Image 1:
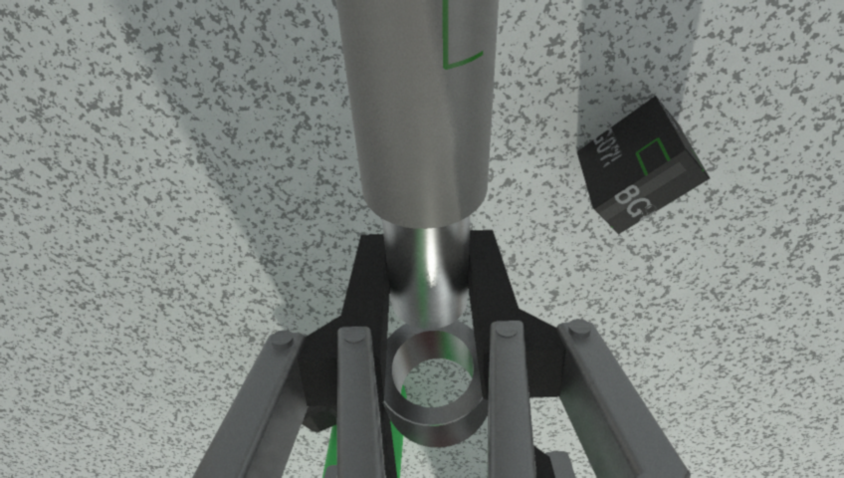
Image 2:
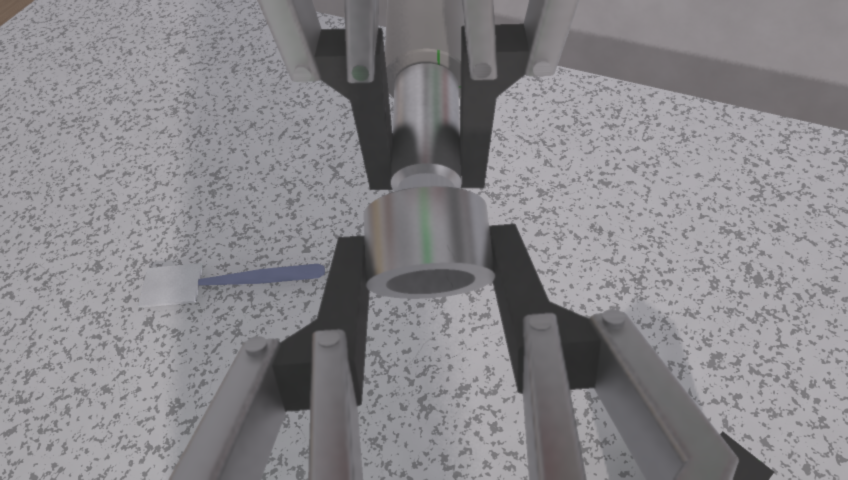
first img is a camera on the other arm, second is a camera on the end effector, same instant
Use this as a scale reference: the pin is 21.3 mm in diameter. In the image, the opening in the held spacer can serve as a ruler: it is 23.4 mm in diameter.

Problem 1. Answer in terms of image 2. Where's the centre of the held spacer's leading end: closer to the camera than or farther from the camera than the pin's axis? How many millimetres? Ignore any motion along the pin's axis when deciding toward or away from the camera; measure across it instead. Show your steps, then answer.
Image 2: leading end at (425, 211), pin at (426, 189)
Image 1: leading end at (432, 367), pin at (429, 302)
Let g be the gap along the axis, d the offset away from image 2's camera, and s the offset to the right in image 2
s ≈ -0.3 mm
In image 2 it looks 6.1 mm out along the axis: 0.84 g + 0.54 d = 6.1
In image 1 it looks 18.5 mm out along the axis: 0.62 g - 0.78 d - 0.03 s = 18.5
Solving: g = 14.9 mm, d = -11.9 mm
Final answer: 11.9 mm closer

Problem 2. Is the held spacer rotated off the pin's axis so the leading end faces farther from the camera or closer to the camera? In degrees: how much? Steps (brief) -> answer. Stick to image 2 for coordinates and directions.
Leading end at (425, 211)
10 mm back along its center line: (427, 246)
If it were straight, that would be at (425, 244)
The difference has a component of 2.5 px farther from the camera
At about 1.74 px/mm, that's 2.5 / 1.74 = 1.4 mm
Its back end leans asin(1.4 / 10) = 8° that way, so its leading end points closer to the camera
Final answer: 8° closer

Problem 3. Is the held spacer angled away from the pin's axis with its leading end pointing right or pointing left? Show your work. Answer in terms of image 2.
Leading end at (425, 211)
10 mm back along its center line: (427, 246)
If it were straight, that would be at (425, 244)
The difference has a component of 2.8 px right
At about 3.77 px/mm, that's 2.8 / 3.77 = 0.7 mm
Its back end leans asin(0.7 / 10) = 4° that way, so its leading end points left
Final answer: Left
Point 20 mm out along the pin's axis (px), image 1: (431, 343)
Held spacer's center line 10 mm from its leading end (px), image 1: (435, 381)
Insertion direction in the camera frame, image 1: [-0.03, -0.70, -0.71]
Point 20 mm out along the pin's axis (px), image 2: (426, 248)
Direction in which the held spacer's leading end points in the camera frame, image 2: [-0.07, -0.94, 0.34]
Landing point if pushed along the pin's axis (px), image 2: (425, 166)
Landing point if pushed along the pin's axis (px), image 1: (431, 337)
